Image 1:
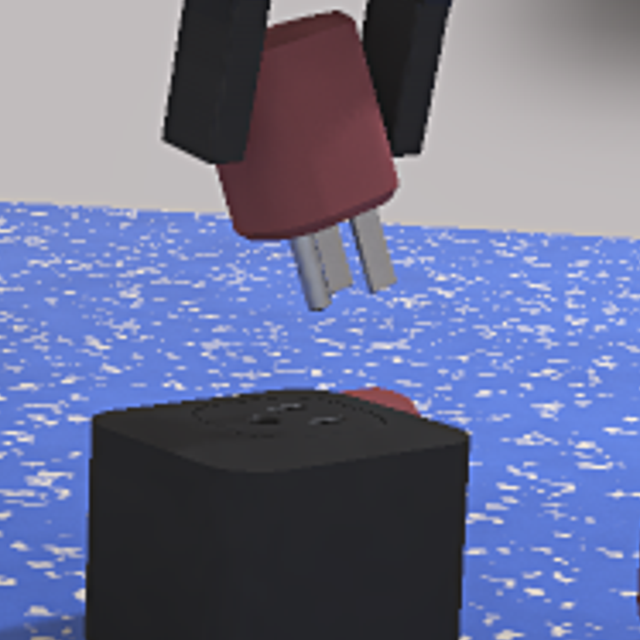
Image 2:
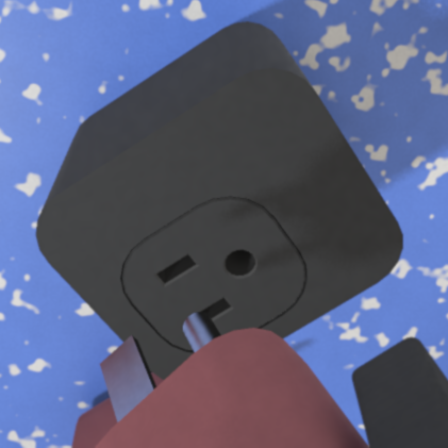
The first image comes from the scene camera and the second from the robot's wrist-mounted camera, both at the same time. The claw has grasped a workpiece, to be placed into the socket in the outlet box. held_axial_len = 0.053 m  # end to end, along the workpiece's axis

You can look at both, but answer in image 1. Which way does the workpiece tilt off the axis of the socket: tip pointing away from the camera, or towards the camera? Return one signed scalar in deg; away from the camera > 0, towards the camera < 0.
+2

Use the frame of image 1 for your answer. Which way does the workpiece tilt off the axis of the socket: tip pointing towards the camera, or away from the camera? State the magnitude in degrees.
away, 2°

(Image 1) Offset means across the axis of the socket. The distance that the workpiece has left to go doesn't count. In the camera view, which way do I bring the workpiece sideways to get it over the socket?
To the left

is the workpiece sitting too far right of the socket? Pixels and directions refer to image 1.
yes

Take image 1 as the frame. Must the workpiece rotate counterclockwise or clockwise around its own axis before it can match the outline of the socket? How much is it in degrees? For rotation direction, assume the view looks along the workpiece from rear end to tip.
clockwise, 2°

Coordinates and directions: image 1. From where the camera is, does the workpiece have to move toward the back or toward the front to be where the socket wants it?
back

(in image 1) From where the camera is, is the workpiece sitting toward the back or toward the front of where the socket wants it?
front

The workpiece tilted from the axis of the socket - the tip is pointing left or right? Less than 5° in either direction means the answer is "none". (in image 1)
right

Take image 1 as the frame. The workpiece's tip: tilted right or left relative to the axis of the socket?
right
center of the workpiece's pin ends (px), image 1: x=342, y=298
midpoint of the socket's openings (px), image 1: x=289, y=416
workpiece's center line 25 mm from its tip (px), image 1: x=308, y=174
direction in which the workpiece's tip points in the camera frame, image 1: [0.27, 0.95, 0.15]
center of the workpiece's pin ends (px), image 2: x=168, y=347
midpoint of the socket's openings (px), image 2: x=215, y=278
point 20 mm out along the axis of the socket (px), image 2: x=222, y=347
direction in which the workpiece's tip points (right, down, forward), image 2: [-0.42, -0.33, 0.85]
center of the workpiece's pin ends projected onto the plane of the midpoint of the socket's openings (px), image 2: x=170, y=262
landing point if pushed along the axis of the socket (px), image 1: x=336, y=422

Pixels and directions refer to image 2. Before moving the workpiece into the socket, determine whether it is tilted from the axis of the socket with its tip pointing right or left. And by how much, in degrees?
left, 18°

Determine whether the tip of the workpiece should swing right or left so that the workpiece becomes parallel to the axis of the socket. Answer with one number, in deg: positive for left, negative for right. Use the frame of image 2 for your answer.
-18
